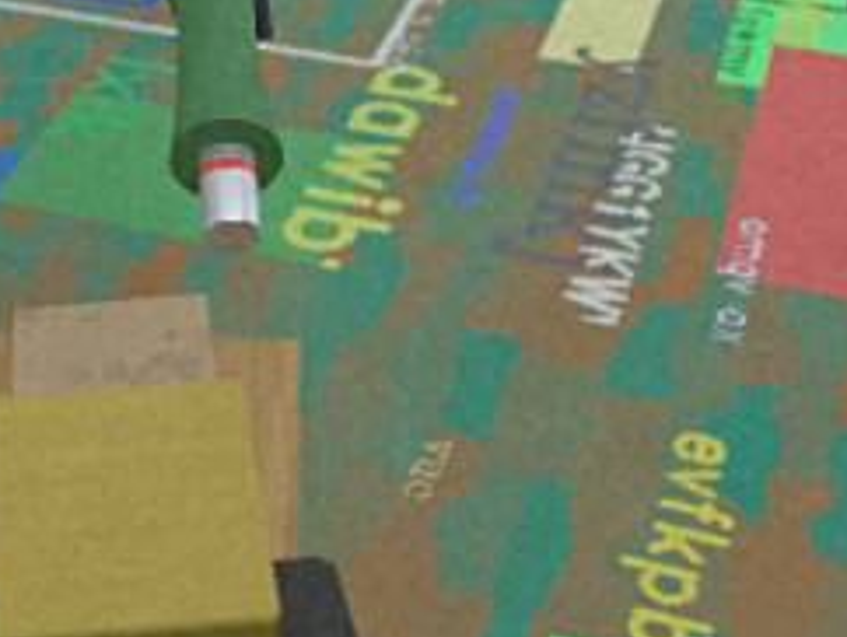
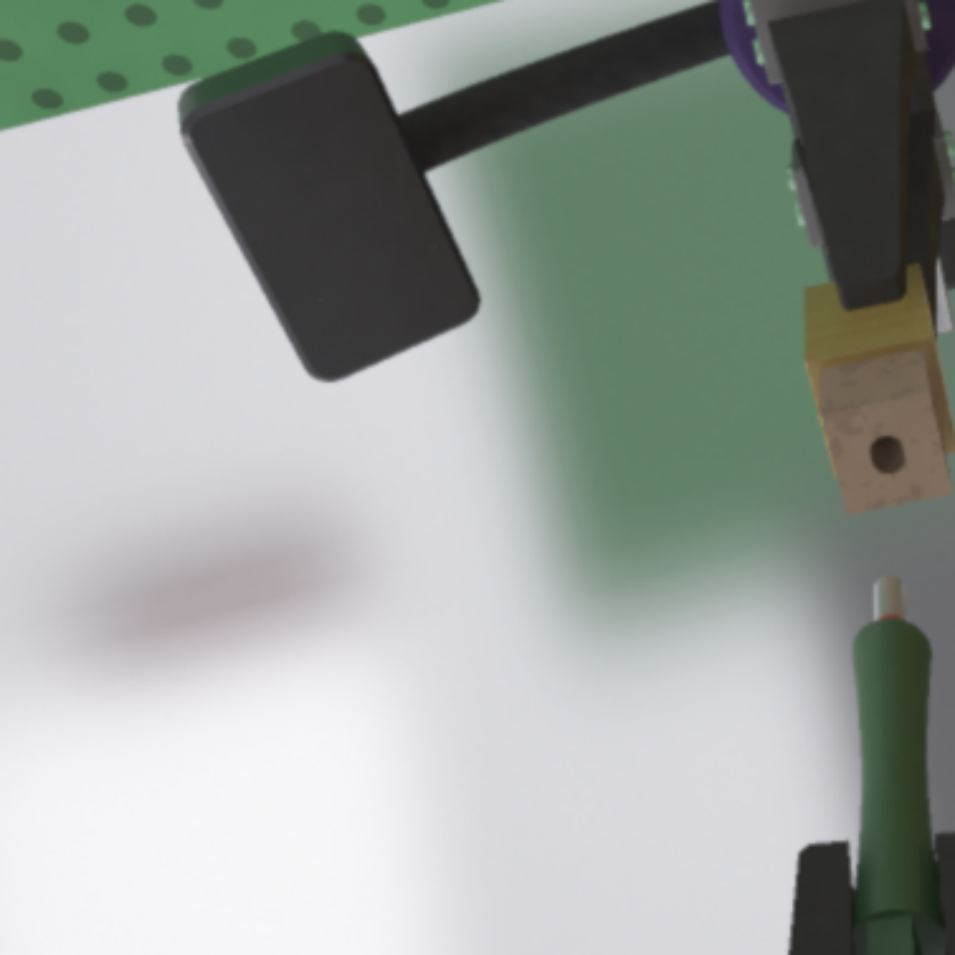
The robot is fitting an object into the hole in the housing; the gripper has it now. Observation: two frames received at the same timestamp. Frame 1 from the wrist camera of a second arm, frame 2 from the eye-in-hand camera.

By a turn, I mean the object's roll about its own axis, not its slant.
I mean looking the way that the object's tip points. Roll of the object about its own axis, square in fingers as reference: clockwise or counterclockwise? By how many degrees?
counterclockwise, 8°

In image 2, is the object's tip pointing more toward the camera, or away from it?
away

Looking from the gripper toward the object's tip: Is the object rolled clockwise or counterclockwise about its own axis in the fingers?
counterclockwise
